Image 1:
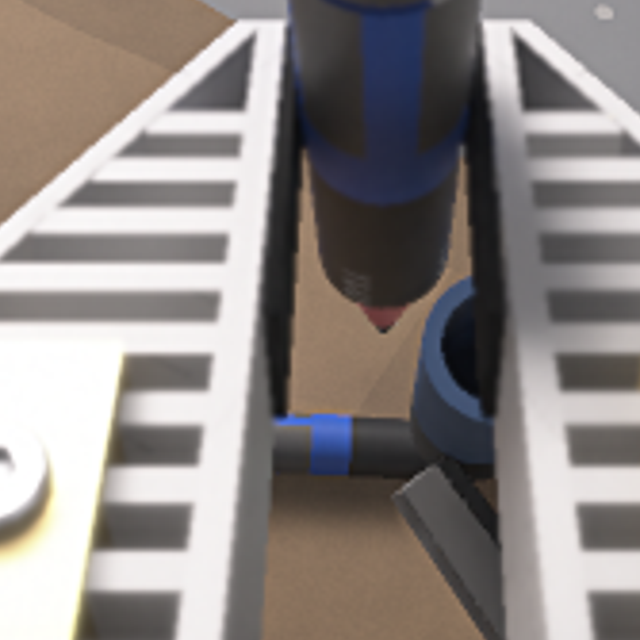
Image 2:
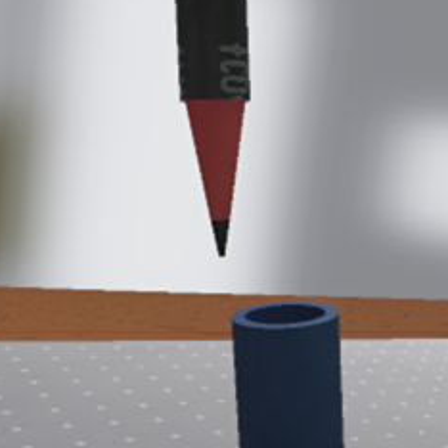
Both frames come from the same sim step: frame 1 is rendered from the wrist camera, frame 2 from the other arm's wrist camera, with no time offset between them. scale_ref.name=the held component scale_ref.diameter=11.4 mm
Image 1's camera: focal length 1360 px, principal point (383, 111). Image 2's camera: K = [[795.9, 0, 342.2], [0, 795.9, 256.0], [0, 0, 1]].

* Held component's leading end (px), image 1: (383, 328)
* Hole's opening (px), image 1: (499, 345)
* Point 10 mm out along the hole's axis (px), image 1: (508, 323)
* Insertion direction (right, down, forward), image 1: [-0.01, 0.39, 0.92]
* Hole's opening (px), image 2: (285, 313)
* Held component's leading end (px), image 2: (221, 257)
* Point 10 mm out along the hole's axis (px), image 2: (282, 251)
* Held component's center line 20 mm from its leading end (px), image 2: (216, 134)
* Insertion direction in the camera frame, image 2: [0.04, 0.98, 0.17]
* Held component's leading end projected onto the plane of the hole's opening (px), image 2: (224, 305)
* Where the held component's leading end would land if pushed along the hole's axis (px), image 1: (382, 346)

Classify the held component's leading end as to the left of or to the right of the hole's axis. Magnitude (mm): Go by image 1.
12.9 mm left

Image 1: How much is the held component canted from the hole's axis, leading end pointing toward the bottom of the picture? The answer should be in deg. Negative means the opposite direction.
2.5

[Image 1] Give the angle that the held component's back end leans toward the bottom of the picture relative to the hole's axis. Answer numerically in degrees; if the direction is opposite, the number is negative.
-2.5

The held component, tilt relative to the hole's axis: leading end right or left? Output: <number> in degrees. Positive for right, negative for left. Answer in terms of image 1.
0.8
